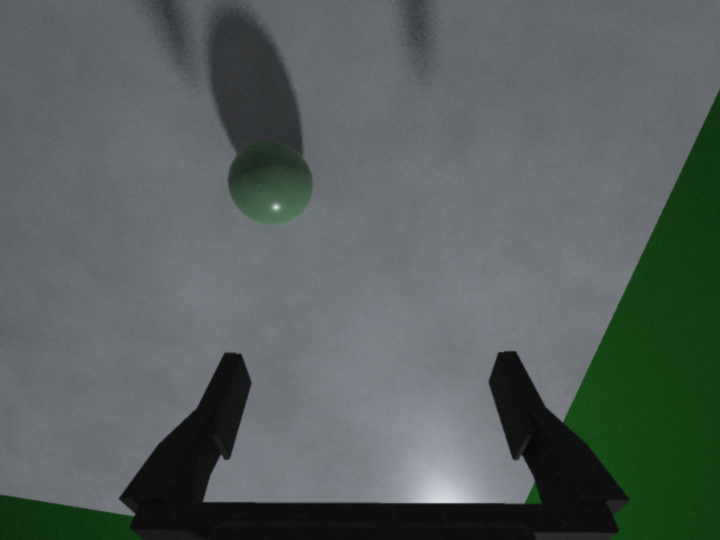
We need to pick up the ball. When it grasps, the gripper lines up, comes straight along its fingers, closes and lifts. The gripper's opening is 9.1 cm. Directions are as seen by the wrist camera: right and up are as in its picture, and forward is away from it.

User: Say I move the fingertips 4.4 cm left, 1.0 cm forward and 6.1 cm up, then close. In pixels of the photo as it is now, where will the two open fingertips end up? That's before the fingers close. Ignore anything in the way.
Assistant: (145, 208) and (372, 205)

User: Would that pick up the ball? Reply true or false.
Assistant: false

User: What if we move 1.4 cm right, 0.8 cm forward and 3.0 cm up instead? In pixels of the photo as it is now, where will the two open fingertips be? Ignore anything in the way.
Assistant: (289, 286) and (521, 284)
